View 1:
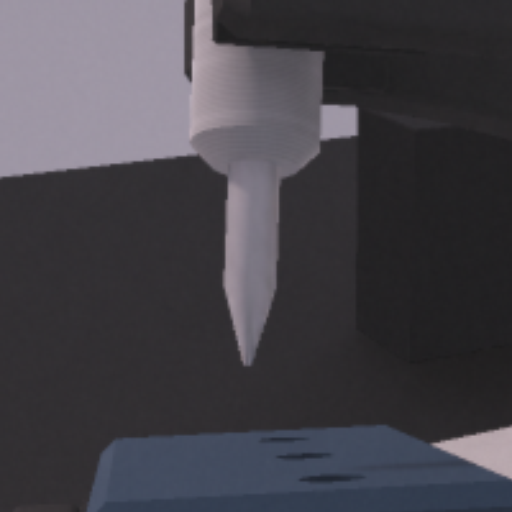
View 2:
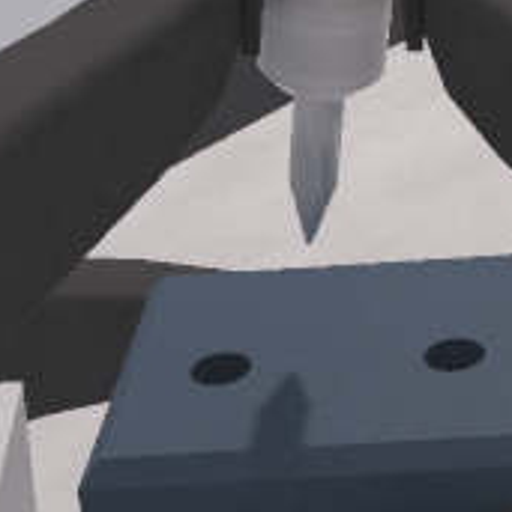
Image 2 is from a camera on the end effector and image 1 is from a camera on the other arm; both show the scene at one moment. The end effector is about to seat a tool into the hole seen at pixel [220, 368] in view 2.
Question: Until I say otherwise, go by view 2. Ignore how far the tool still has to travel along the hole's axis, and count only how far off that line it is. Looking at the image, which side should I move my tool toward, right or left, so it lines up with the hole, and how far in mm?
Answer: Left, 10.4 mm

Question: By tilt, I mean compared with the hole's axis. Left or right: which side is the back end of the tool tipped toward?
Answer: Right

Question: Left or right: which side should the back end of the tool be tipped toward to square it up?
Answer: Left

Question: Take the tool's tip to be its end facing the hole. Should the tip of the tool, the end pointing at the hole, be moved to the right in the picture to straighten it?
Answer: Yes

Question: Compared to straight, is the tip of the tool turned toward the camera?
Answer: No

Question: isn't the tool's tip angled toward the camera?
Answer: no

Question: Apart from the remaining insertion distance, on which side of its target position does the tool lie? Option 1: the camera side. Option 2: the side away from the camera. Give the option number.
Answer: 2
